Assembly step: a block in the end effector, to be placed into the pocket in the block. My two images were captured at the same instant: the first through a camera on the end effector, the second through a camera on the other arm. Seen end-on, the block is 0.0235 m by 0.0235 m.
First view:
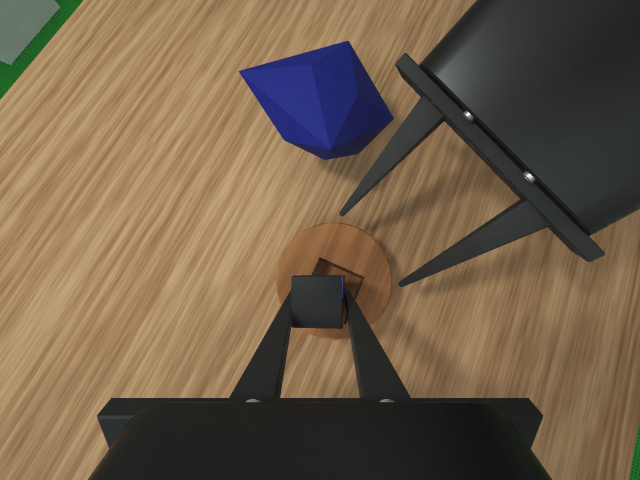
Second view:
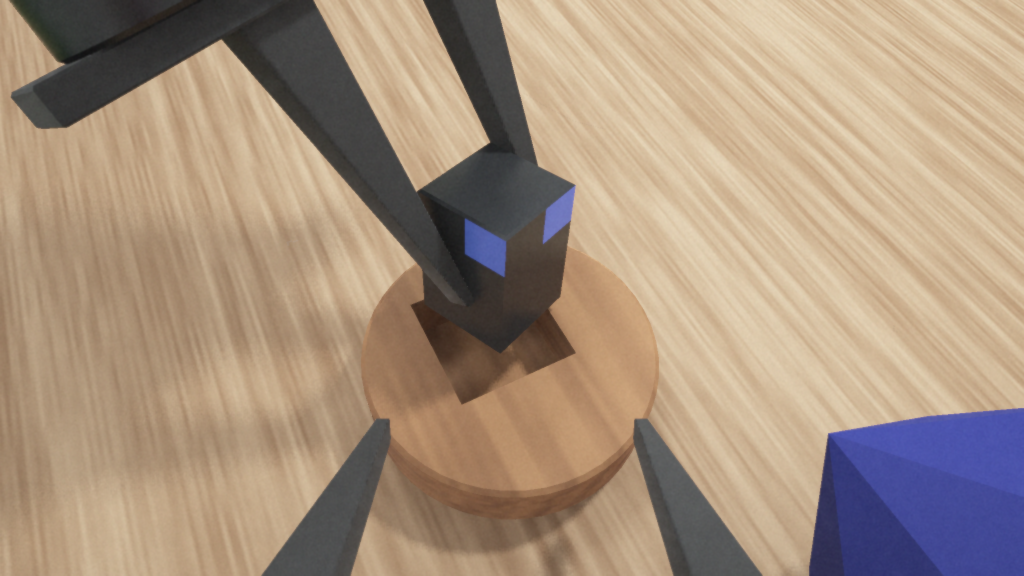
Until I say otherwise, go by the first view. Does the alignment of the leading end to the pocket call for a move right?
Yes
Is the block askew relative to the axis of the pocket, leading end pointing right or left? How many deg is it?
8° right
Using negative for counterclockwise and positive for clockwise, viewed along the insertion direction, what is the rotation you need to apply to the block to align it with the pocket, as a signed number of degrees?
+24°
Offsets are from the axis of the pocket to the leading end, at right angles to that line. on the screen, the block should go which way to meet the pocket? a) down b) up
b
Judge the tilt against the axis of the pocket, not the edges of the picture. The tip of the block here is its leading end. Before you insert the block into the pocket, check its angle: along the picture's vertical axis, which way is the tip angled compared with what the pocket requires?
Up
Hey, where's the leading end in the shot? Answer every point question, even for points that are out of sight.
[325, 295]
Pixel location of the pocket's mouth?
[332, 289]
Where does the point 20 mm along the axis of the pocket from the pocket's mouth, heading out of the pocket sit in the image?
[334, 288]
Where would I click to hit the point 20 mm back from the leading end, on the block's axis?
[320, 298]
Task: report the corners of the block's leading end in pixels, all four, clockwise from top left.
[306, 275], [344, 275], [344, 314], [306, 314]
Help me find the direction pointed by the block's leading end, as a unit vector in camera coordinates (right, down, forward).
[0.14, 0.12, 0.98]
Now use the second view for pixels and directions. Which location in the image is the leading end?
[493, 302]
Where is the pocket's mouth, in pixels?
[491, 328]
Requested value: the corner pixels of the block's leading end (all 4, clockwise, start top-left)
[428, 305], [487, 257], [556, 298], [499, 352]
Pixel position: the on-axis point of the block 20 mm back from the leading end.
[495, 241]
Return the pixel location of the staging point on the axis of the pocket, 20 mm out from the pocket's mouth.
[492, 281]
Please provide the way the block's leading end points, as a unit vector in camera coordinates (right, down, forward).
[-0.04, 0.69, 0.72]
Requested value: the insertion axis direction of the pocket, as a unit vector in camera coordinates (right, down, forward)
[-0.03, 0.57, 0.82]
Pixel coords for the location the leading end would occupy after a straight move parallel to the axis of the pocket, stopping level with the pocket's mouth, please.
[493, 310]
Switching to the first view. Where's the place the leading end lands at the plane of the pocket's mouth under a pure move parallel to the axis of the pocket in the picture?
[325, 295]
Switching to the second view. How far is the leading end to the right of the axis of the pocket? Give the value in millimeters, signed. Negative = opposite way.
0.3
